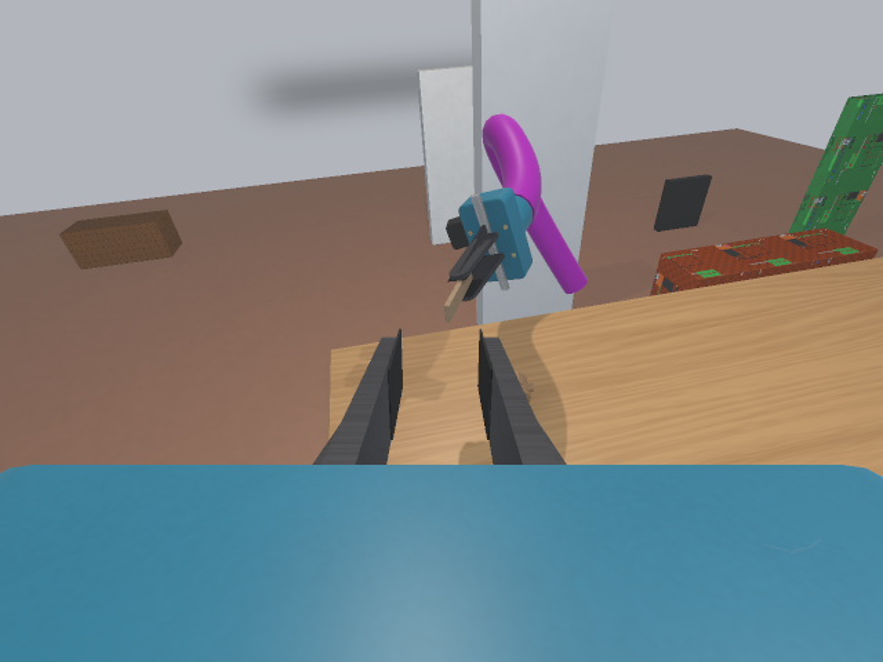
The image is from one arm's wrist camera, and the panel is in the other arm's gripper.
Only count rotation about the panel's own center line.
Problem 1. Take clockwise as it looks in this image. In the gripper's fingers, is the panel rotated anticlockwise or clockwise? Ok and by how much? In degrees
clockwise, 17.0 degrees

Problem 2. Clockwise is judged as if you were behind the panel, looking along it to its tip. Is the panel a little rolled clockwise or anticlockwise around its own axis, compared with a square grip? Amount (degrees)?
anticlockwise, 17.0 degrees

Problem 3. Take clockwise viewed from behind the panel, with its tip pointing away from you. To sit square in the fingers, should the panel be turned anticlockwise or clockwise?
clockwise

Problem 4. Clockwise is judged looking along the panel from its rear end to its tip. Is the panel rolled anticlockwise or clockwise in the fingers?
anticlockwise
